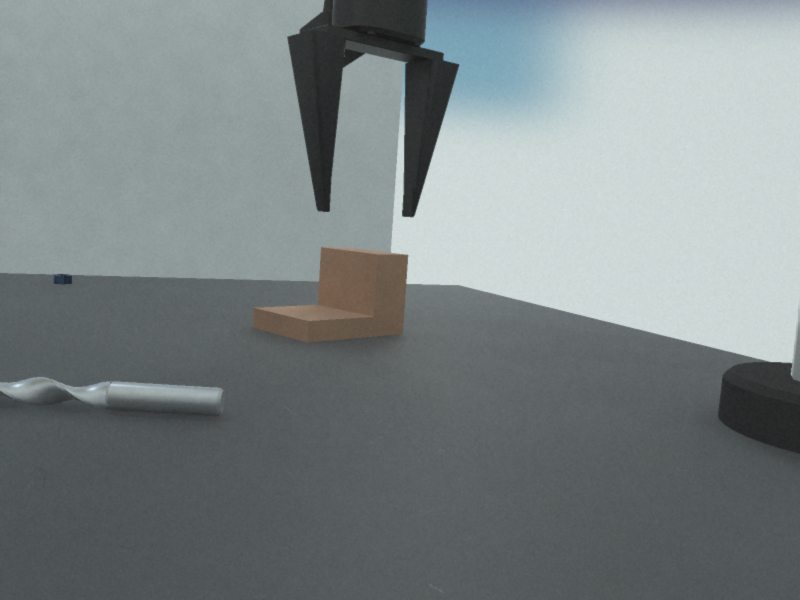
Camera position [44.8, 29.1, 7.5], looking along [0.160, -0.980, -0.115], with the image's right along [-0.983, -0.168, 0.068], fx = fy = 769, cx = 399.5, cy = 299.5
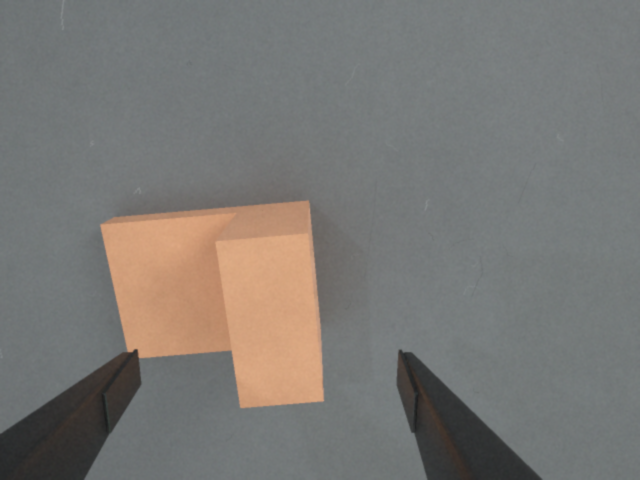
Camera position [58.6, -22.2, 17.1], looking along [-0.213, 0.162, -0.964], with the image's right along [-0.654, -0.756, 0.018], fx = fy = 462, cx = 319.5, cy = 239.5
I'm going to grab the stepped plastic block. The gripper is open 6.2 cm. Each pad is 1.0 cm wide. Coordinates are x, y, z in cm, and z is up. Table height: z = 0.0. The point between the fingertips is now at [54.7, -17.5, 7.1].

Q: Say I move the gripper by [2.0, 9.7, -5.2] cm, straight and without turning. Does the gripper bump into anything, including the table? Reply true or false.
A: true
